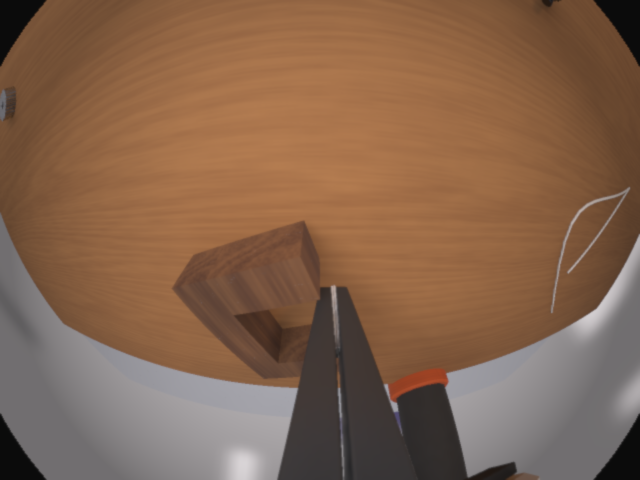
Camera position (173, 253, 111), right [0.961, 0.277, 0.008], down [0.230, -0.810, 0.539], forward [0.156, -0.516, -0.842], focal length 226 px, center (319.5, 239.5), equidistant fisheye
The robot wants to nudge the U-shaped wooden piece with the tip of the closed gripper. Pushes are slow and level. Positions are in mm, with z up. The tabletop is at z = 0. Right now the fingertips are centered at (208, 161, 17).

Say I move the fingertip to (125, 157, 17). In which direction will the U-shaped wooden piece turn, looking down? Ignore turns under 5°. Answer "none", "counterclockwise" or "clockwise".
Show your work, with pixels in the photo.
The push goes from (332, 291) to (198, 265).
In the photo, it goes mostly left.
The center of mass is at (268, 322).
The push's line passes above the center of mass.
Pushing left, above the center of mass, turns it counterclockwise.
Answer: counterclockwise
